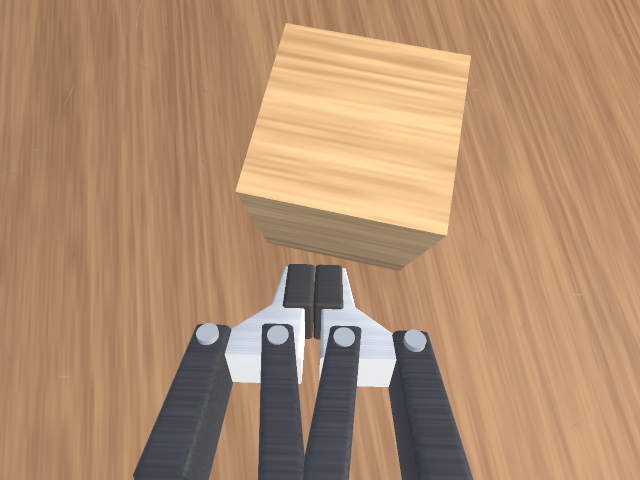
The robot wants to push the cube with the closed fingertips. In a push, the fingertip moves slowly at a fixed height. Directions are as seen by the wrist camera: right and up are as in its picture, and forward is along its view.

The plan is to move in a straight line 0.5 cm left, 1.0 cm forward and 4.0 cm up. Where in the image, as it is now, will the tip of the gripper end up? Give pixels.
(300, 148)

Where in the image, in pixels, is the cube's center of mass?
(351, 165)

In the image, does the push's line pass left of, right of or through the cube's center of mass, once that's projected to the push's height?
Left of it

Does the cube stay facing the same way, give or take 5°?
No

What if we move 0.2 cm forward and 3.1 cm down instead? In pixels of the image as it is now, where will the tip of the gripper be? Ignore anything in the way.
(315, 388)
